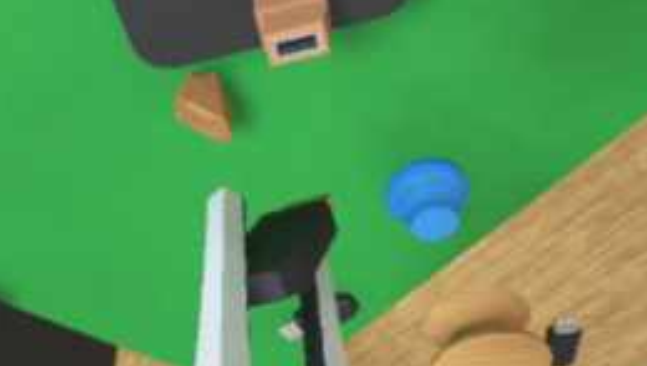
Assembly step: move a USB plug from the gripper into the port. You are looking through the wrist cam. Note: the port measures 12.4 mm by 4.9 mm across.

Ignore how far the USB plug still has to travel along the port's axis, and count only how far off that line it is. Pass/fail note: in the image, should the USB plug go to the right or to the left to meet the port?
To the right
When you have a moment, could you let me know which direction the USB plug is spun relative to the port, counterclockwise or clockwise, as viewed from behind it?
Counterclockwise
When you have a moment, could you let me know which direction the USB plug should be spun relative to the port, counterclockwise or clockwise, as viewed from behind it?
Clockwise
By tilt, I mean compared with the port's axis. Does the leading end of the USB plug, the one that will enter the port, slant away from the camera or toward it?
away
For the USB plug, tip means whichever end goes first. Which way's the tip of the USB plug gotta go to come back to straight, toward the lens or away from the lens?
Toward
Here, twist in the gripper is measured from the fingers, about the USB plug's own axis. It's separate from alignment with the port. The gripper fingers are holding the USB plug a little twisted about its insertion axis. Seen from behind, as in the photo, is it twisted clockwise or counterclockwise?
Clockwise
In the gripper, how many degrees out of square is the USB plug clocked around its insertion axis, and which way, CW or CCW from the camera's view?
20° CW
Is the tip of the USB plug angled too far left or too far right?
Too far right
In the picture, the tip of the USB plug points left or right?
right
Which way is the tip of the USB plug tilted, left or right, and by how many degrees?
Right, 16 degrees
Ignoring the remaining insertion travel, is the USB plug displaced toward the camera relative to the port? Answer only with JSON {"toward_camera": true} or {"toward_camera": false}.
{"toward_camera": false}
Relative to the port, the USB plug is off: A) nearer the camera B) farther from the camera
B
